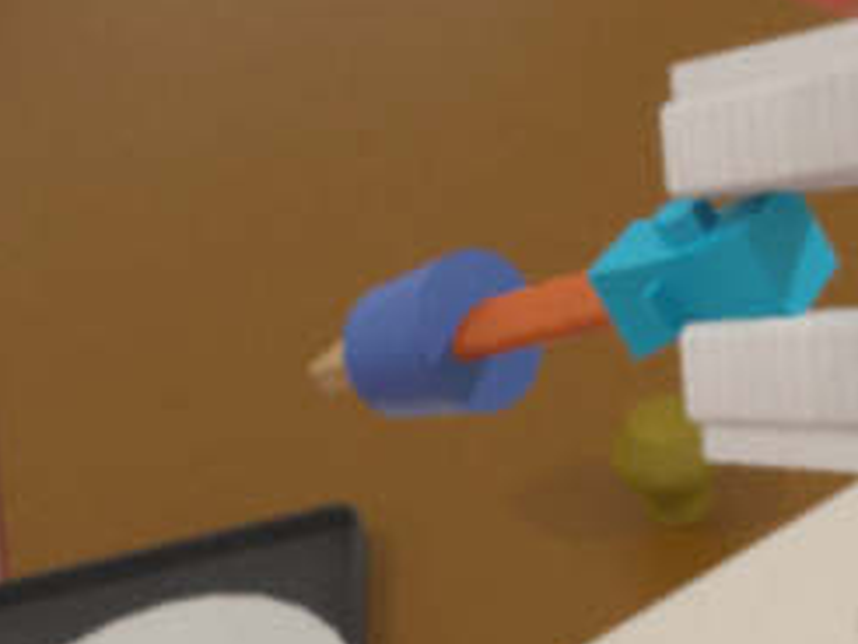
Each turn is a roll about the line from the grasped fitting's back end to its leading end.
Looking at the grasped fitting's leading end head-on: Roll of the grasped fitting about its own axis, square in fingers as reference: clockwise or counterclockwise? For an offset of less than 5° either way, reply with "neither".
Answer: clockwise
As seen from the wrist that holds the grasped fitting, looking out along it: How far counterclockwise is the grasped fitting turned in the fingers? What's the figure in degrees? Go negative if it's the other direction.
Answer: 29.5
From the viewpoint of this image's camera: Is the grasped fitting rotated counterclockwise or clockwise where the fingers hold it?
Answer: counterclockwise
